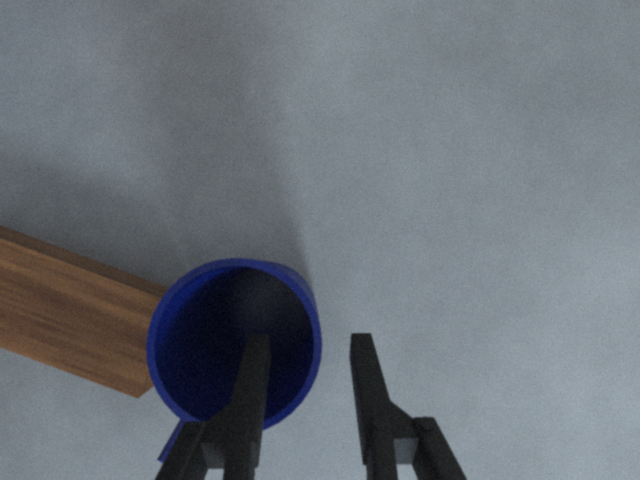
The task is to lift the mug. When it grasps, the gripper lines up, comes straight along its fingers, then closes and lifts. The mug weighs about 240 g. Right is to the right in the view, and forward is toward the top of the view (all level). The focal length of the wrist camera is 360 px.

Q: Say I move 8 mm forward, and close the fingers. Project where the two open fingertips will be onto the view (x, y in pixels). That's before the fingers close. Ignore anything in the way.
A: (270, 328) and (350, 327)

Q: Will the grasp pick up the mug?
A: Yes

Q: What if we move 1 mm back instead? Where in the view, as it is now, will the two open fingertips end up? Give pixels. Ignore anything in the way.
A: (269, 348) and (350, 347)

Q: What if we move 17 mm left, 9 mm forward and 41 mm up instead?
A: (203, 347) and (311, 345)
